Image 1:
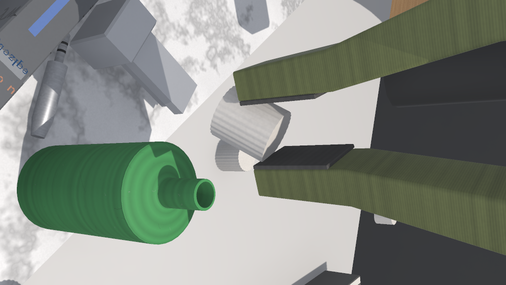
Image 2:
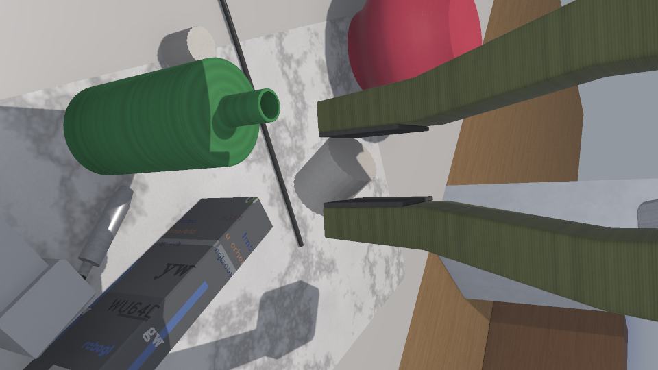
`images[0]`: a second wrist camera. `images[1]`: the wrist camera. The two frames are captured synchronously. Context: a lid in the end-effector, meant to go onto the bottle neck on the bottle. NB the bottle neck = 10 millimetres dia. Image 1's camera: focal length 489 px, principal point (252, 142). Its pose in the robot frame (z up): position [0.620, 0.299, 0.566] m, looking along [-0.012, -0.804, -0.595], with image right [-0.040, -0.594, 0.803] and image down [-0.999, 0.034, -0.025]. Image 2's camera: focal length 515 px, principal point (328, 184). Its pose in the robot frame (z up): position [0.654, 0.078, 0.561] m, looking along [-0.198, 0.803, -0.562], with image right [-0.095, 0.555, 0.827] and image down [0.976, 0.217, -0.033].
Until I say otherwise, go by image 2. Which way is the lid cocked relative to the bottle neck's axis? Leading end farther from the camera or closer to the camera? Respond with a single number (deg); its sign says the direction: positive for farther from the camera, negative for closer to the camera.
8
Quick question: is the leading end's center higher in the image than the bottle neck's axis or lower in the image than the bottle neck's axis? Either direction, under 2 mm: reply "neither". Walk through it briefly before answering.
Leading end at (317, 192), bottle neck at (269, 105)
Gap along the axis ≈ 15.5 mm
Pushed straight on, it lands at (275, 194)
Its miss has a component of 88.9 px down in the image
Scale that way ≈ 3.39 px/mm
Offset = 88.9 / 3.39 = 26.2 mm
Answer: Lower
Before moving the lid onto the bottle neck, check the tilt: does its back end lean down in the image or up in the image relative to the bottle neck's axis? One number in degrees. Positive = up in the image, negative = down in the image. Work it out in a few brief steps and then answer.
Leading end at (317, 192)
10 mm back along its center line: (338, 171)
If it were straight, that would be at (347, 191)
The difference has a component of 20.9 px up in the image
At about 3.72 px/mm, that's 20.9 / 3.72 = 5.6 mm
Its back end leans asin(5.6 / 10) = 34° that way, so its leading end points down in the image
Answer: 34
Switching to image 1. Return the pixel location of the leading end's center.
(225, 110)
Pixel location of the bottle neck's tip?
(205, 194)
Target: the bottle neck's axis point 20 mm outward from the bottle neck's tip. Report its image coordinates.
(256, 197)
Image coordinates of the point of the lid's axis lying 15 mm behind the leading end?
(271, 134)
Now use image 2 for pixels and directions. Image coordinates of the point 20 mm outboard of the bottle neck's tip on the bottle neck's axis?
(325, 96)
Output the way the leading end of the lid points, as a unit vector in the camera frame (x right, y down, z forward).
[-0.57, 0.57, 0.59]
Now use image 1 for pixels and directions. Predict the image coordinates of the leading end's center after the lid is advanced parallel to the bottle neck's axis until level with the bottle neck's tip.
(186, 113)
